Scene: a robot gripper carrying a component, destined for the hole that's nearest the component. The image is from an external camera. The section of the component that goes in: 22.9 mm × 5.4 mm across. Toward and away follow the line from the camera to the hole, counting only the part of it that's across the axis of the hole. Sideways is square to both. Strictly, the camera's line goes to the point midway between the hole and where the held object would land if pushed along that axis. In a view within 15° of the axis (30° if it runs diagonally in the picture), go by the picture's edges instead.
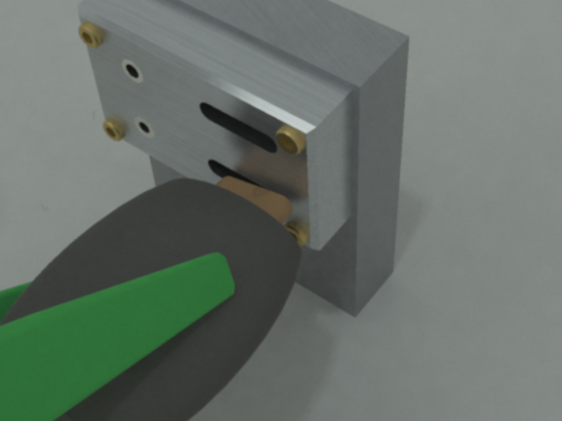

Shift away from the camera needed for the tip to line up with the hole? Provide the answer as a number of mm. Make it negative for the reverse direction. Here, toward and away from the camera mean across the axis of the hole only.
+4.7
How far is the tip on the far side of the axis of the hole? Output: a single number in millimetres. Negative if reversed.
-4.7
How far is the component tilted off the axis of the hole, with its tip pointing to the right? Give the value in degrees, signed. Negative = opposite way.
0
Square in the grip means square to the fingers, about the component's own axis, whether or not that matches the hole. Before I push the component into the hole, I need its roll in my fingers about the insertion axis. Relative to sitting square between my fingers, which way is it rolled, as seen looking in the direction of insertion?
Clockwise
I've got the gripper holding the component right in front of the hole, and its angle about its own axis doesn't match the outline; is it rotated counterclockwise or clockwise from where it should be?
It's rotated 14° counterclockwise from where it should be.
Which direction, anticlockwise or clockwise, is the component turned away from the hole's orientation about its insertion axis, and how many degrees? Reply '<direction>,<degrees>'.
anticlockwise,14
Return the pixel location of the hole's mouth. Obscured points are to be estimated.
(243, 183)
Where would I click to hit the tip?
(258, 193)
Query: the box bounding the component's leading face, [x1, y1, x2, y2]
[223, 174, 294, 213]
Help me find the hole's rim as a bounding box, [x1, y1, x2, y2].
[207, 155, 281, 211]
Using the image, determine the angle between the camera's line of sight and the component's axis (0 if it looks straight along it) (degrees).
62
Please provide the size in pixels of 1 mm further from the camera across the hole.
1.9
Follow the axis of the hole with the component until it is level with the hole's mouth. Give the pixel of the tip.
(262, 189)
